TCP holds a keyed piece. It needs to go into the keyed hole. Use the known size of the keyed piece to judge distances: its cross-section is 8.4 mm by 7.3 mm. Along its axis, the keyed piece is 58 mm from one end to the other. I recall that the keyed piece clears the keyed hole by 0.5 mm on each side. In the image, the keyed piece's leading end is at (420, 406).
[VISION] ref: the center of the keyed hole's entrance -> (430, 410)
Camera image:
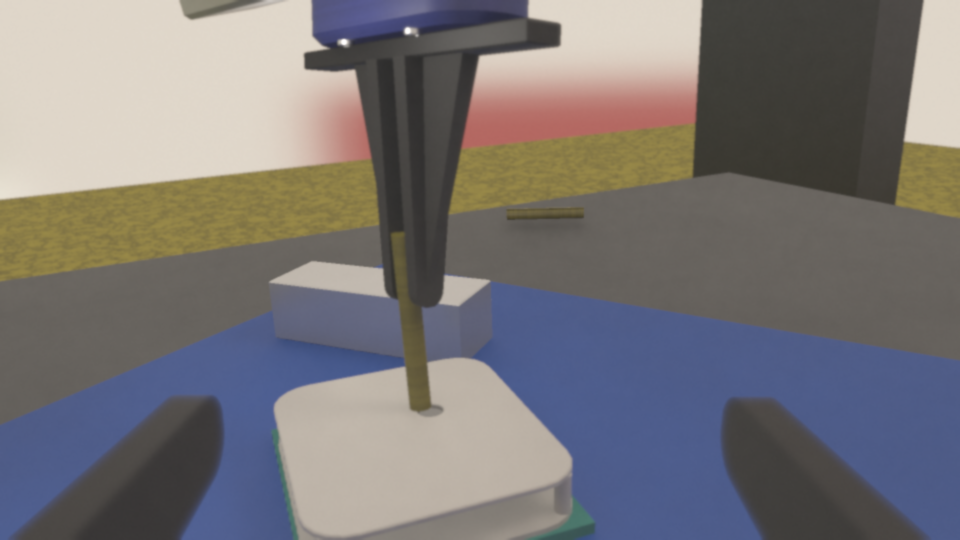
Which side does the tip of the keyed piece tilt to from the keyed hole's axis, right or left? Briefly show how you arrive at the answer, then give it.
Tip at (420, 406)
50 mm back along its center line: (405, 258)
If it were straight, that would be at (410, 260)
The difference has a component of 5.1 px left
At about 3.26 px/mm, that's 5.1 / 3.26 = 1.6 mm
Its top leans asin(1.6 / 50) = 2° that way, so its tip points right
Answer: Right
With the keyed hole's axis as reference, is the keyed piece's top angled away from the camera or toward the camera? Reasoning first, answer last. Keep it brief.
If it were straight, the keyed piece would be seen about 62° from end-on
It's seen about 65° from end-on
Its top leans 65 - 62 = 3° away from the camera, so its tip points toward the camera
Answer: Away
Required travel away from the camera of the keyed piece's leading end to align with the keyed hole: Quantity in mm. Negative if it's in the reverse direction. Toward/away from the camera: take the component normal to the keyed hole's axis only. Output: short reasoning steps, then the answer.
Tip at (420, 406), keyed hole at (430, 410)
Gap along the axis ≈ 0.5 mm
Pushed straight in, it lands at (420, 408)
Its miss has a component of 2.8 px away from the camera
Scale that way ≈ 1.48 px/mm
Offset = 2.8 / 1.48 = 1.9 mm
Answer: -1.9
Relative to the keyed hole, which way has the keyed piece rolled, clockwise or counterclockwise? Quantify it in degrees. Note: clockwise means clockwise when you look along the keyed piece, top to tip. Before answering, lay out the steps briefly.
Across its tip, its midline runs from (412, 410) to (429, 403)
Matched to the keyed hole, that would run from (410, 409) to (431, 404)
So it's rolled about 23° counterclockwise
Answer: Counterclockwise, 23°
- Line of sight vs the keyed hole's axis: 62°
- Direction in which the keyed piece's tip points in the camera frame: [0.07, 0.97, 0.25]
